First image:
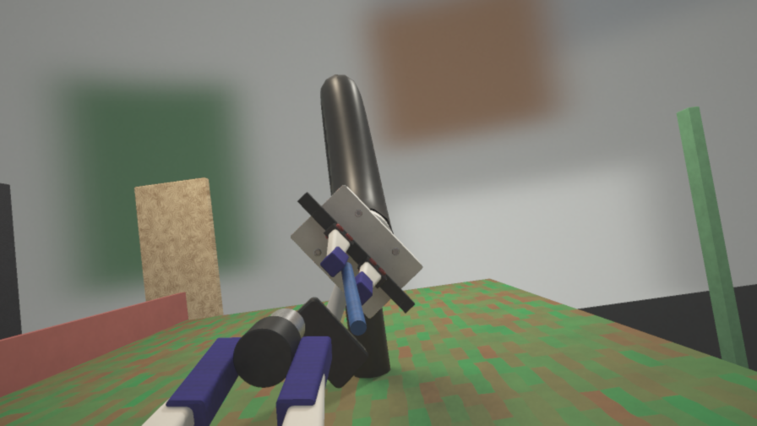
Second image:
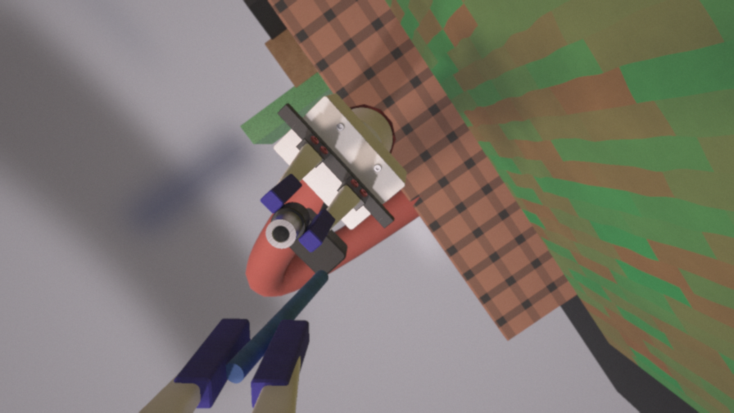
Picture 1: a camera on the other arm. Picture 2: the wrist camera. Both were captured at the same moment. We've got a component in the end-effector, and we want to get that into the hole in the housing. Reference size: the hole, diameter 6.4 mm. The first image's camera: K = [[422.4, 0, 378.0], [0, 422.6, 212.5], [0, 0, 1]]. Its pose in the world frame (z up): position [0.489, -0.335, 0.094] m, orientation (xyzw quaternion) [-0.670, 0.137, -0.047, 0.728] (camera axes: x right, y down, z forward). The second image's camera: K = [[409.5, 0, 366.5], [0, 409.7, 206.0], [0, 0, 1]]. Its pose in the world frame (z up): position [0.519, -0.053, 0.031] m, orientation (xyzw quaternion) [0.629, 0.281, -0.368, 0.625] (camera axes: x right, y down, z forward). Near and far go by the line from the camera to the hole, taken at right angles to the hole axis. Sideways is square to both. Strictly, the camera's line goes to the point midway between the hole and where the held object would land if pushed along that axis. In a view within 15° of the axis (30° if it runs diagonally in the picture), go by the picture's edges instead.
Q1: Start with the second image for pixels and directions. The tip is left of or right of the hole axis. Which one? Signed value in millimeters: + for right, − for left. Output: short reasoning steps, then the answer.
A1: Tip at (321, 276), hole at (280, 234)
Gap along the axis ≈ 8.9 mm
Pushed straight in, it lands at (324, 267)
Its miss has a component of 54.5 px right
Scale that way ≈ 2.62 px/mm
Offset = 54.5 / 2.62 = 20.8 mm
Final answer: 20.8

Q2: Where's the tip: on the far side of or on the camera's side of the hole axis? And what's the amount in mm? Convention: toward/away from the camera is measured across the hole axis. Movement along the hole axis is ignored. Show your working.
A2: Tip at (321, 276), hole at (280, 234)
Gap along the axis ≈ 8.9 mm
Pushed straight in, it lands at (324, 267)
Its miss has a component of 10.0 px away from the camera
Scale that way ≈ 2.45 px/mm
Offset = 10.0 / 2.45 = 4.1 mm
Final answer: 4.1 mm to the far side
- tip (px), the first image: (358, 327)
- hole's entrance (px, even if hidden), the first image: (285, 327)
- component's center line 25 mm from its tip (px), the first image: (352, 296)
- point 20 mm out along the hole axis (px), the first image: (299, 309)
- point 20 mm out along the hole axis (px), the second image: (267, 251)
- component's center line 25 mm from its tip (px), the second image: (293, 307)
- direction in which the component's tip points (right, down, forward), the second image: [0.25, -0.22, 0.94]
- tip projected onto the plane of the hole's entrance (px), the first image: (356, 337)
